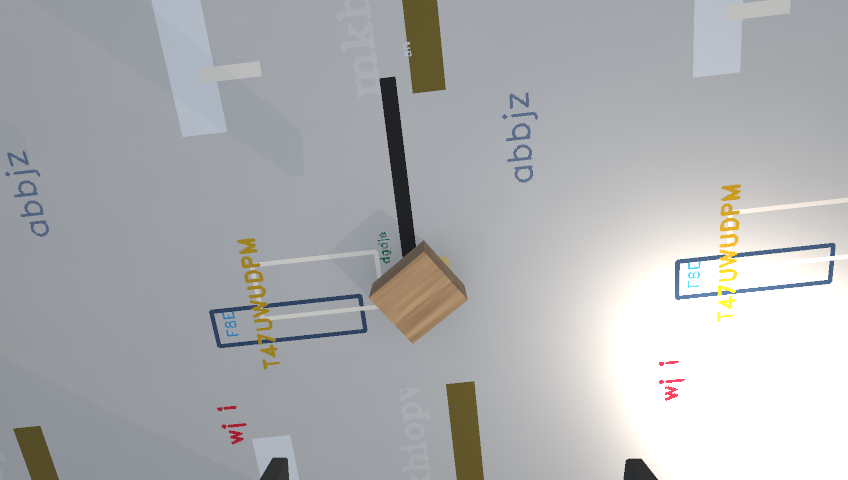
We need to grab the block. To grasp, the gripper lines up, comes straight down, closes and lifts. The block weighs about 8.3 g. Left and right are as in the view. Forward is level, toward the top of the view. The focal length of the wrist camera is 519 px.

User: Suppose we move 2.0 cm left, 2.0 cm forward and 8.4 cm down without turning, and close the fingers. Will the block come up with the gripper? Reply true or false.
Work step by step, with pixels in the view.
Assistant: Open fingertips: (288, 296) and (506, 297)
Their height above the table: 0.9 cm
Way in: clear.
The fingers overlap it by 0.8 cm from their tips.
Width at the pads: 3.9 cm
Once gripped, the pads press on it head-on.
Weight: about 8.3 g
Center of mass: (418, 291), 0.2 cm horizontally from the middle of where it's gripped
The pads can hold that.
Answer: true

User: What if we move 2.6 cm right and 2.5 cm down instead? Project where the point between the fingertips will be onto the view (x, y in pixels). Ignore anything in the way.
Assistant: (532, 424)
